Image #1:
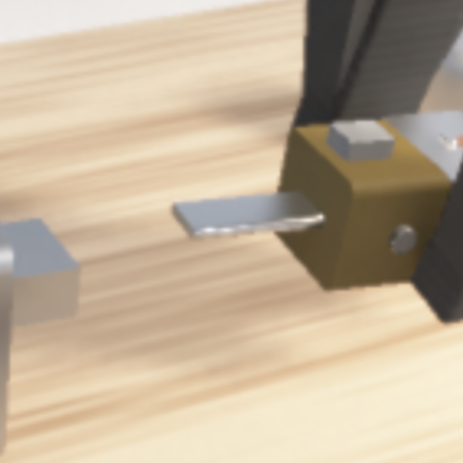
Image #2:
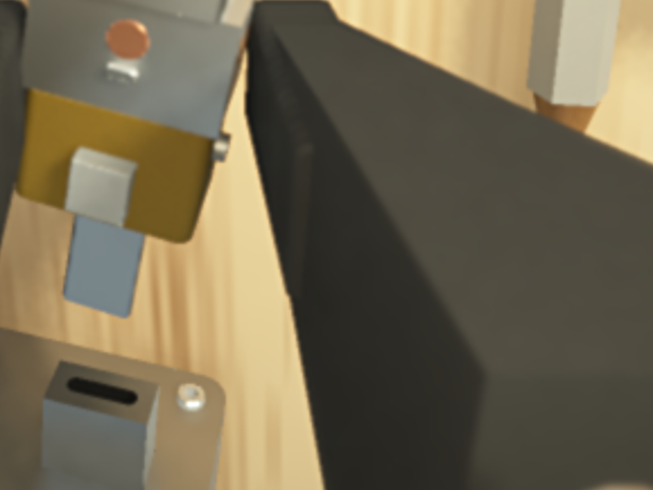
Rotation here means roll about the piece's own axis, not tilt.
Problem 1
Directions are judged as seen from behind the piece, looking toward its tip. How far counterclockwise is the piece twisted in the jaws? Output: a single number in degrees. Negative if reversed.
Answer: -15
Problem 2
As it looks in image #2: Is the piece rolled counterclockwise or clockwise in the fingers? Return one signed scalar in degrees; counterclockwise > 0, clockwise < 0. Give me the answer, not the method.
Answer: -15
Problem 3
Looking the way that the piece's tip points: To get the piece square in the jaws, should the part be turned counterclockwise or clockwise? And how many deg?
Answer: 15 degrees counterclockwise
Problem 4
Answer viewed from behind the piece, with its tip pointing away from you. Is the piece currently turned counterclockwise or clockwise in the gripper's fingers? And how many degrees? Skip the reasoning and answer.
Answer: 15 degrees clockwise
